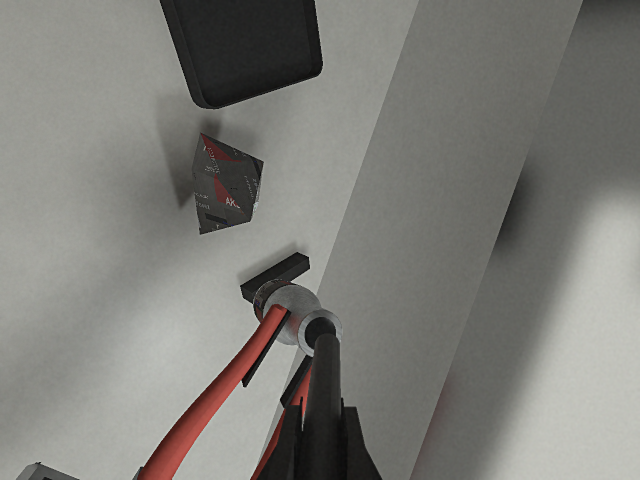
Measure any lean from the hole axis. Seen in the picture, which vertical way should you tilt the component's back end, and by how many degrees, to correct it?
Up, 10°

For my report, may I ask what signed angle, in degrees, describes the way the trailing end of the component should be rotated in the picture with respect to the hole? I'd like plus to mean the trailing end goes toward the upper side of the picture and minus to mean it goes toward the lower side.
+10°

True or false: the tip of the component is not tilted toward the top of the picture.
False

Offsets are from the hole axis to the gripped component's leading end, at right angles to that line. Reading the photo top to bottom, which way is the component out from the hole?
Toward the bottom

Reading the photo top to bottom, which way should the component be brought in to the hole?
Toward the top

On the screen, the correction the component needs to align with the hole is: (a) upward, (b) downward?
(a) upward

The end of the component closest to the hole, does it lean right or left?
It leans right.

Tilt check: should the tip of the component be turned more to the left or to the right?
left
